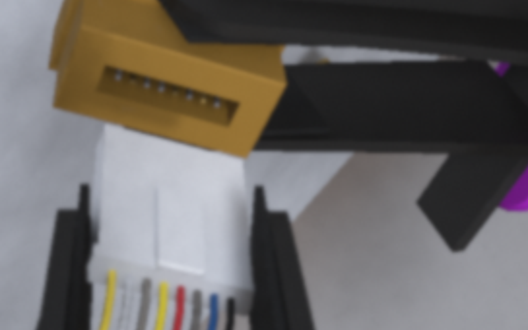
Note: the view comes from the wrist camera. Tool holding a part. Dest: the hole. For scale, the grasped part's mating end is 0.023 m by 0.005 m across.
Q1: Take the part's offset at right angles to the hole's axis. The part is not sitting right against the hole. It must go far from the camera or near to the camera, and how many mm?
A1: Near to the camera, by 3.7 mm.
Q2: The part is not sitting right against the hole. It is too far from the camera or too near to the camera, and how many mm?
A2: Too far from the camera, by 3.7 mm.
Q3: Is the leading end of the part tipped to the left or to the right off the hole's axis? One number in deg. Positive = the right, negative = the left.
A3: 0
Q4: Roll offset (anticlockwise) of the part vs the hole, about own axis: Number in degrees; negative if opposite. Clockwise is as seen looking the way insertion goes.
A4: 0
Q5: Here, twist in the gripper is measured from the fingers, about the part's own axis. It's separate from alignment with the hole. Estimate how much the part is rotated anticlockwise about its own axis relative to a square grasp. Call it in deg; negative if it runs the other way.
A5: -18
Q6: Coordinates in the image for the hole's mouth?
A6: (168,96)
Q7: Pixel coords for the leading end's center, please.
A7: (169,152)
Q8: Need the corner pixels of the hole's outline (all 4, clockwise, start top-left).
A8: (105,64), (240,102), (228,127), (95,91)
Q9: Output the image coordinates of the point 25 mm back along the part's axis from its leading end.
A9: (172,265)
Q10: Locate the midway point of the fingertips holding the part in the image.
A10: (170,238)
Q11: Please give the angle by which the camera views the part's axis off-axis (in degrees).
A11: 40°
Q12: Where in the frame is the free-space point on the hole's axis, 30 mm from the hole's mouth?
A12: (170,222)
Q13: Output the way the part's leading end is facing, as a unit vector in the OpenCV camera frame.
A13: [-0.02, -0.73, 0.69]
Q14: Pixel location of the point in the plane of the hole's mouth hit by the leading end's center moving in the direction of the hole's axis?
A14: (169,114)
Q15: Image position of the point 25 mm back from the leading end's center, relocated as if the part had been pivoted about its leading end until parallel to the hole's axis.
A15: (172,265)
